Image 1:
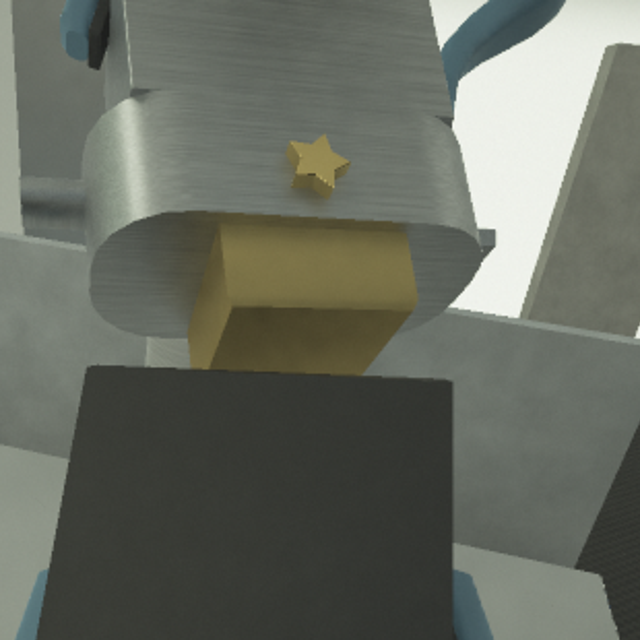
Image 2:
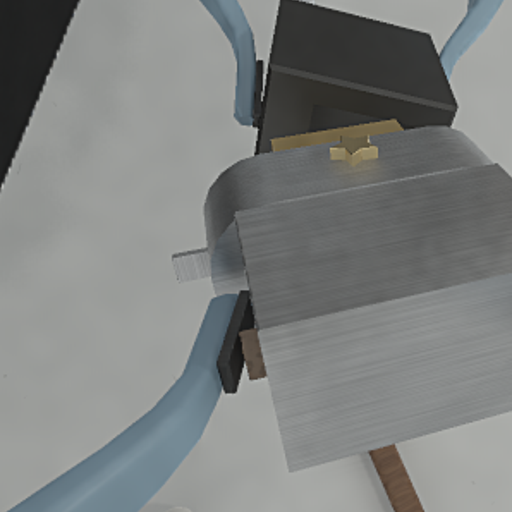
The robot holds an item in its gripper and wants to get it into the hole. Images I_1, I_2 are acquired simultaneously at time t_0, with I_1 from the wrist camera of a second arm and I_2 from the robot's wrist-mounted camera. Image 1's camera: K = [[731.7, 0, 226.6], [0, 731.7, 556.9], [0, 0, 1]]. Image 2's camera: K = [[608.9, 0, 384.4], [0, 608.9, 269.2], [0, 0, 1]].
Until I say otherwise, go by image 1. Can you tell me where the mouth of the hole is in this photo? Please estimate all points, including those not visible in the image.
(246, 446)
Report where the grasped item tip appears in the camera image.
(297, 356)
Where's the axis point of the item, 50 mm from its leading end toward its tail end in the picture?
(257, 74)
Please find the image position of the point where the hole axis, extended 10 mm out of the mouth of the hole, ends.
(252, 386)
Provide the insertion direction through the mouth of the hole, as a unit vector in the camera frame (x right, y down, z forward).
[-0.10, 0.94, -0.31]
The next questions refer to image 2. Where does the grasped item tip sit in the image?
(338, 182)
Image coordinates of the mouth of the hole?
(360, 169)
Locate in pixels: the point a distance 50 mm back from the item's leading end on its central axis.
(413, 329)
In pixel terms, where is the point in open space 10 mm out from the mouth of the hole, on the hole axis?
(362, 192)
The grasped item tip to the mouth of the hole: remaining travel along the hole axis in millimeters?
13.2 mm
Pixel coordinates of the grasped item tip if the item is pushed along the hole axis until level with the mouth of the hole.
(337, 152)
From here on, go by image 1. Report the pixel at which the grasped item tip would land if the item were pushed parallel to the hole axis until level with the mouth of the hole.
(290, 437)
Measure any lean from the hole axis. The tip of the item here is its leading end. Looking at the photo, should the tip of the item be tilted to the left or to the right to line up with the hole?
To the left.
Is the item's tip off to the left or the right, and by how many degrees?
The right, 11.7°
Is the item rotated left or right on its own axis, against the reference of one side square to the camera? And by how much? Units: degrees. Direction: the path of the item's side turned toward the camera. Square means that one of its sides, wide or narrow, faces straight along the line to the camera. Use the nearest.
Right, 21.3°
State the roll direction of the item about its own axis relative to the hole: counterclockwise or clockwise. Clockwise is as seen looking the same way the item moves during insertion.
Counterclockwise
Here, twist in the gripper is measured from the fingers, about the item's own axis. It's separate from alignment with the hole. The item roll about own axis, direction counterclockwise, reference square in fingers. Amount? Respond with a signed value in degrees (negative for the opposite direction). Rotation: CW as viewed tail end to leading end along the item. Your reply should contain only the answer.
0.6
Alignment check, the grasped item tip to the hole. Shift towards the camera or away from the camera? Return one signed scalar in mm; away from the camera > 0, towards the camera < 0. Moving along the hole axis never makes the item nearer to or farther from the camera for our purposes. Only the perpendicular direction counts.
3.8
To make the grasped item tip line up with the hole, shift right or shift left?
Left
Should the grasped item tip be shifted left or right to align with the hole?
Left
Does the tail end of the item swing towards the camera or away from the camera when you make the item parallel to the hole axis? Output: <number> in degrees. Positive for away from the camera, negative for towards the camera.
5.5
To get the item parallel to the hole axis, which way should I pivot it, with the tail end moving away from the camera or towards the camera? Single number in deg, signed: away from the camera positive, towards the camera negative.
5.5
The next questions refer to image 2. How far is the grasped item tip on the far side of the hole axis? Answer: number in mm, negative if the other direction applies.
-5.0
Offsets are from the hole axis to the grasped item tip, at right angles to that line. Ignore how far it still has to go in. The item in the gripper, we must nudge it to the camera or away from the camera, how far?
Away from the camera, 5.0 mm.
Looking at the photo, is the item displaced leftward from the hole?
Yes
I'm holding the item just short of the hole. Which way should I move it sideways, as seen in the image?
Right.
